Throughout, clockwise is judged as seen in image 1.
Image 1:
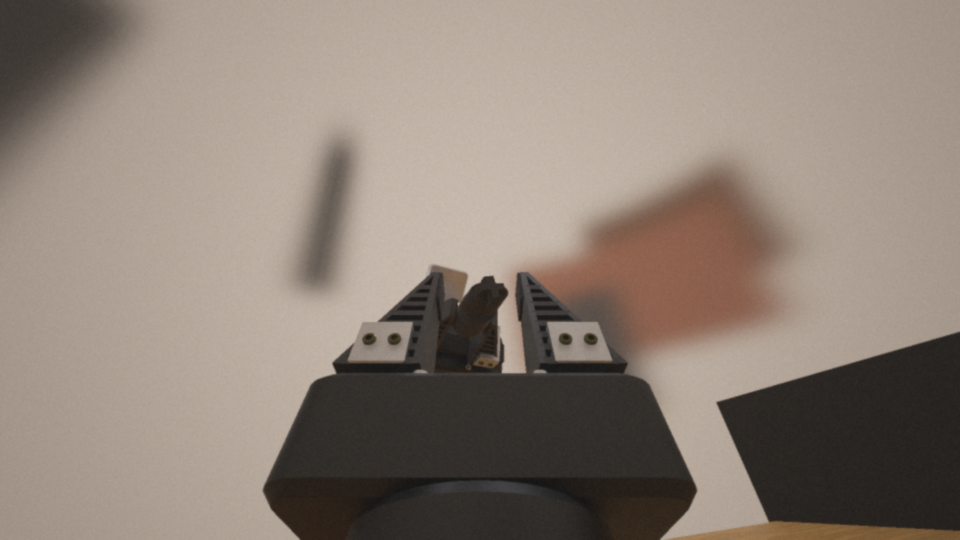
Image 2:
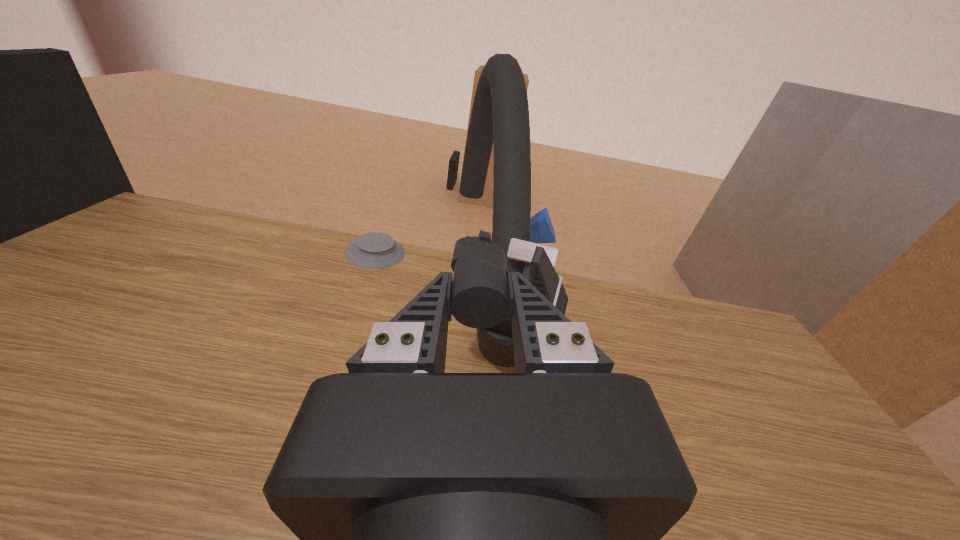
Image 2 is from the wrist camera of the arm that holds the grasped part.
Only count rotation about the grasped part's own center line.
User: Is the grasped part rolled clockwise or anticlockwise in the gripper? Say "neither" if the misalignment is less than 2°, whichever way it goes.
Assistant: Anticlockwise
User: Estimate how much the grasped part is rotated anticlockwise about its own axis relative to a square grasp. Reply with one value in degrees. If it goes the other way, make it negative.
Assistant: 17.2
